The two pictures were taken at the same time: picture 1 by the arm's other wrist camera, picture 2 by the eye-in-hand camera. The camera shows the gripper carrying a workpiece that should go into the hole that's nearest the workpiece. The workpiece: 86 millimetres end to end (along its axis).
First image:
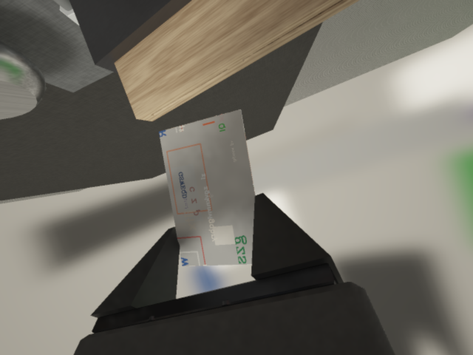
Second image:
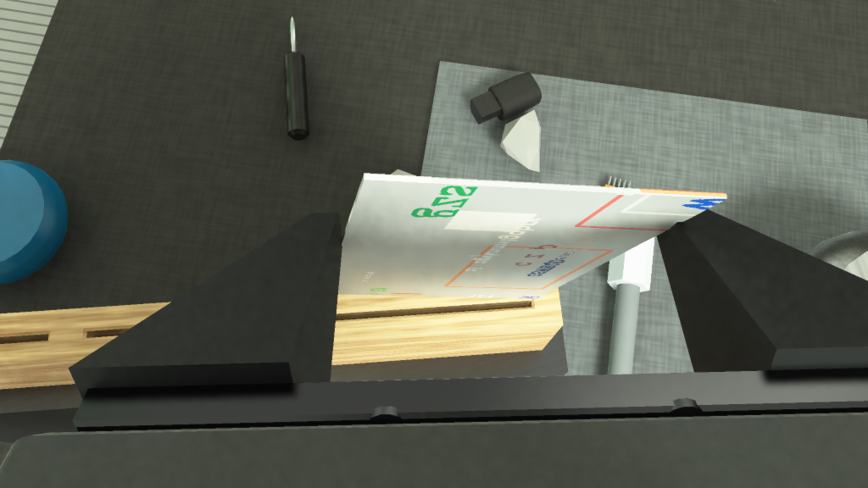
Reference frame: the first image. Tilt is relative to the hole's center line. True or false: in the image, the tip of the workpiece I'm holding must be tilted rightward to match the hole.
False

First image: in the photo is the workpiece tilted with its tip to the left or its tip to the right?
right

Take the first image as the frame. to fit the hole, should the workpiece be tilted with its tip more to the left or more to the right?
left
